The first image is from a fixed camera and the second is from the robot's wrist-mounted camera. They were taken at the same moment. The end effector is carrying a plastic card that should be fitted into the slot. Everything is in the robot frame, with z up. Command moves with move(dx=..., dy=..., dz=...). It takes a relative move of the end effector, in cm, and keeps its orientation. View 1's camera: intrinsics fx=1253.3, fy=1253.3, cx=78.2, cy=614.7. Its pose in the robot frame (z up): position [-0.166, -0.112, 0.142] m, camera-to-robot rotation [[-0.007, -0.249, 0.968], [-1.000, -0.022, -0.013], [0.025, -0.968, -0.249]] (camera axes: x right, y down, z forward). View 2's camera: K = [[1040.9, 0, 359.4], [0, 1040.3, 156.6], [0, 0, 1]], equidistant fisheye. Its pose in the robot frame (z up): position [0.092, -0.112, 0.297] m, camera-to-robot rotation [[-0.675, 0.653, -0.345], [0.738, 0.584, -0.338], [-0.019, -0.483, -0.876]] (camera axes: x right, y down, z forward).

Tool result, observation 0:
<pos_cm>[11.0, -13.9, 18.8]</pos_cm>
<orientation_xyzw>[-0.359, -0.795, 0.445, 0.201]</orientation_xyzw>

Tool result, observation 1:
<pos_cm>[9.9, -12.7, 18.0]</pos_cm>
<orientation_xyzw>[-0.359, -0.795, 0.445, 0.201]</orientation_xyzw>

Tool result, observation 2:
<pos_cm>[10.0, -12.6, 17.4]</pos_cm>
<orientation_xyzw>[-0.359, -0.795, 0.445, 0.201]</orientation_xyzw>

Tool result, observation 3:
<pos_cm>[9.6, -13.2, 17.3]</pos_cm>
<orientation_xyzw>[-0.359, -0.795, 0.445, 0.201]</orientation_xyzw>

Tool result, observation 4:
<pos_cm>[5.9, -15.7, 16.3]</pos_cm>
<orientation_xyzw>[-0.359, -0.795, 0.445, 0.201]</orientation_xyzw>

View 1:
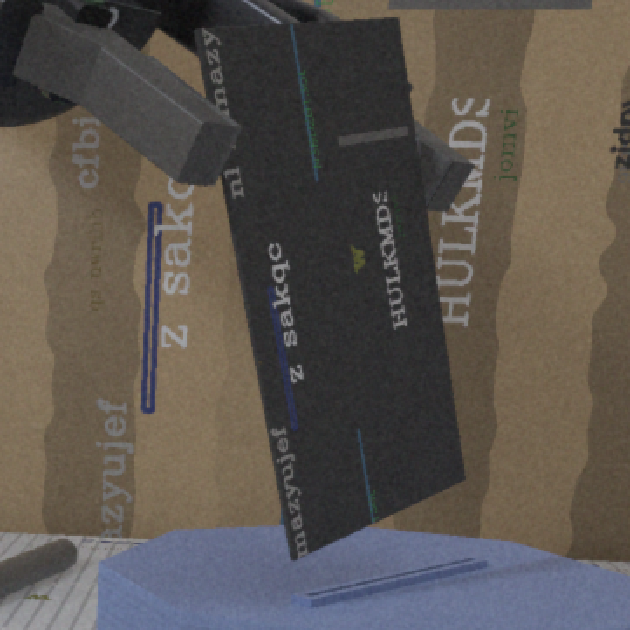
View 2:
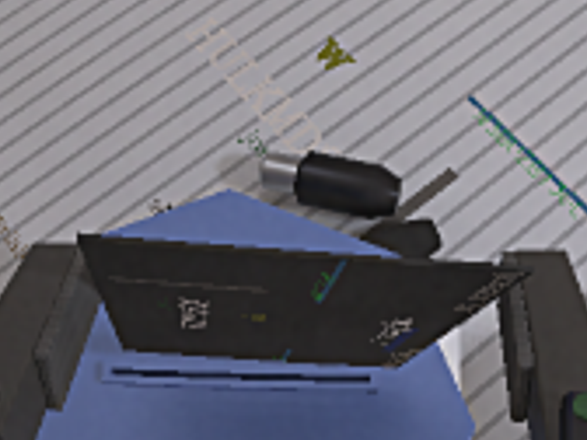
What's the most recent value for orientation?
[-0.359, -0.795, 0.445, 0.201]
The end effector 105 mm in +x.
move(dx=10.5, dy=0.0, dz=0.0)
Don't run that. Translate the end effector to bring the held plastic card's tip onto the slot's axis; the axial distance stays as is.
move(dx=0.4, dy=-0.4, dz=0.0)
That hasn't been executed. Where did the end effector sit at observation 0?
[11.0, -13.9, 18.8]
